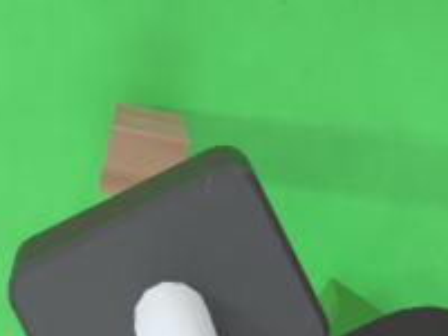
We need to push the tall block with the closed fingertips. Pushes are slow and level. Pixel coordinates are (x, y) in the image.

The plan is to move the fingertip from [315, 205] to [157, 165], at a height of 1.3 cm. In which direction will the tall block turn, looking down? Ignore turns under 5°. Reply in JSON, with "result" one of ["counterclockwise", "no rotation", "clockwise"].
{"result": "clockwise"}

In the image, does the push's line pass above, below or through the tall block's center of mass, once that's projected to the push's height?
Below it

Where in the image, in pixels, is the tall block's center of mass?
[143, 149]

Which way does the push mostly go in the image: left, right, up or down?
left
